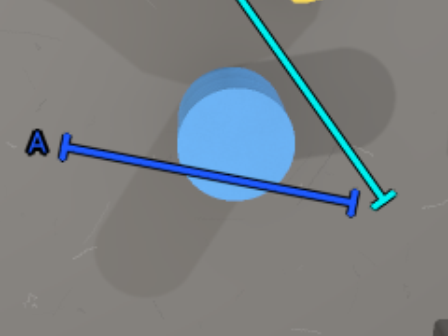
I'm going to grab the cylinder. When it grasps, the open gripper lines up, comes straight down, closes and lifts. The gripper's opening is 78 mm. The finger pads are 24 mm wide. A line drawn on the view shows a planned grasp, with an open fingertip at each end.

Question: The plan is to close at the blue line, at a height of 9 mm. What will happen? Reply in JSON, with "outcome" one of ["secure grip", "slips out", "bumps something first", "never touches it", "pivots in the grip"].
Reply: {"outcome": "secure grip"}
